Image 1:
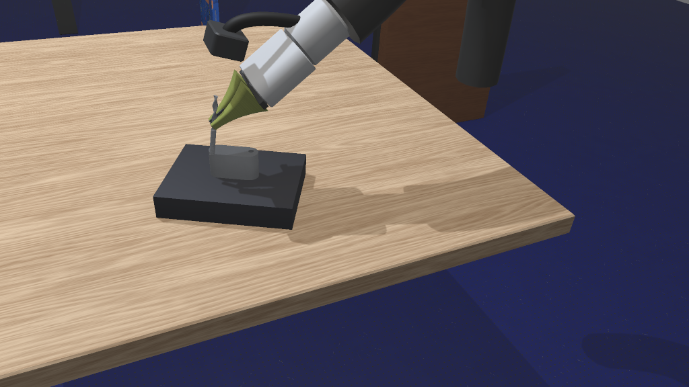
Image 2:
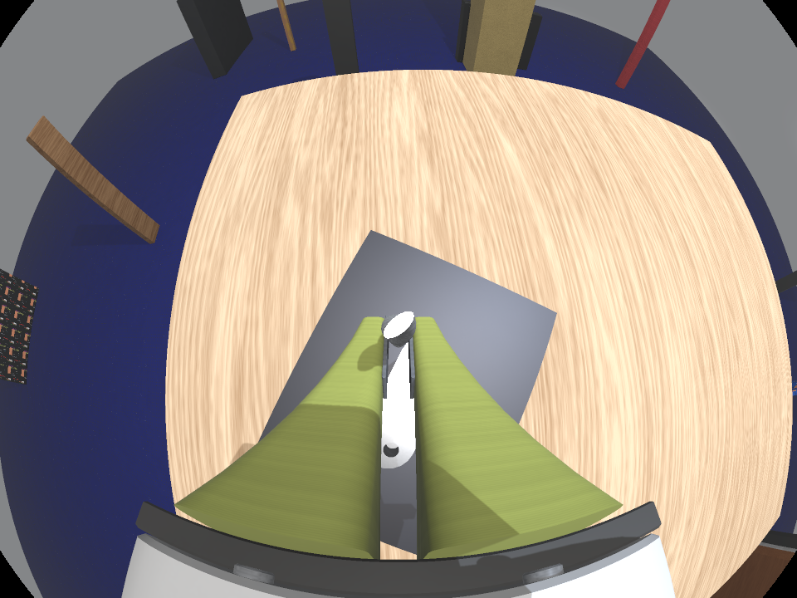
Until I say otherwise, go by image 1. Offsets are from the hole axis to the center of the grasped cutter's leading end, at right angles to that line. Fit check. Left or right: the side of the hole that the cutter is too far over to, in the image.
Left
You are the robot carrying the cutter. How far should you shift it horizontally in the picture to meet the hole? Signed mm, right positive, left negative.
+44 mm
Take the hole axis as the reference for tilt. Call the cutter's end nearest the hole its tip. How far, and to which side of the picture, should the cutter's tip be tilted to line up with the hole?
7° to the right
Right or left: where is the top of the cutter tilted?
right
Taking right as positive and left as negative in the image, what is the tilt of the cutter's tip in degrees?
-7°
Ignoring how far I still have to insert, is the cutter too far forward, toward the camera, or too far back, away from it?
It's too far forward.
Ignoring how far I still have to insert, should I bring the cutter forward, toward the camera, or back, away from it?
I should bring it back.
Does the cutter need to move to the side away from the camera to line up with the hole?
Yes
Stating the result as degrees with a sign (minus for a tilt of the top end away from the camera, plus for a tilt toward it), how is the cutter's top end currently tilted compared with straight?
-2°
